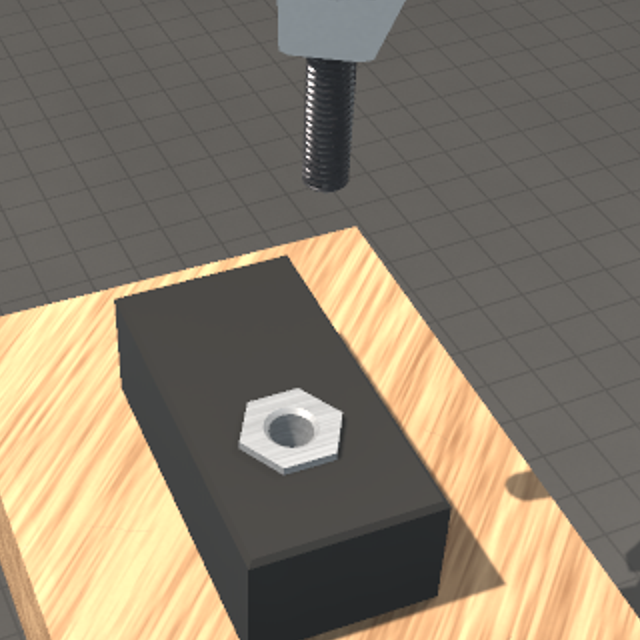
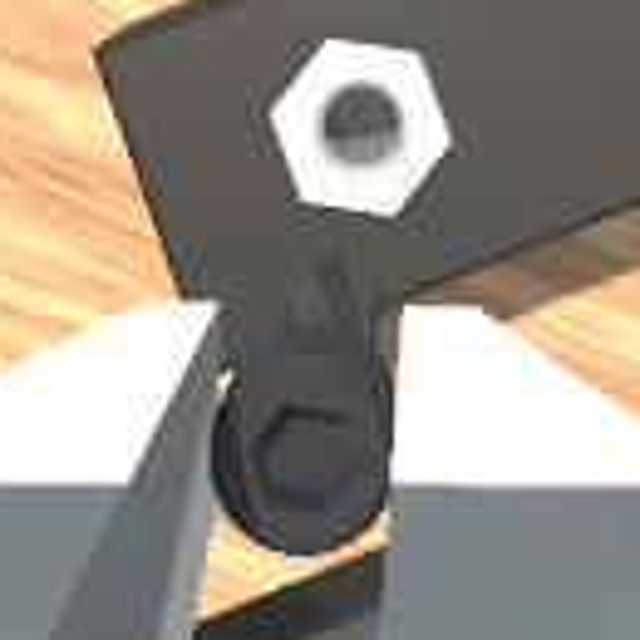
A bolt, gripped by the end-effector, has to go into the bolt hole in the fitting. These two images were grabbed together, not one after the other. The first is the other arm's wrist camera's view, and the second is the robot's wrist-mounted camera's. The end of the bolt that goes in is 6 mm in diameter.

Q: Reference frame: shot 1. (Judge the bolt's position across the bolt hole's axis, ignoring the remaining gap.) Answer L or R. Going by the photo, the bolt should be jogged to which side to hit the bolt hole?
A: L
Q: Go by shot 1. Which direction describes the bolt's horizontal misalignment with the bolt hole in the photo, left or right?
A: Right
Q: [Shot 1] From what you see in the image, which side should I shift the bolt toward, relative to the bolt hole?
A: The left
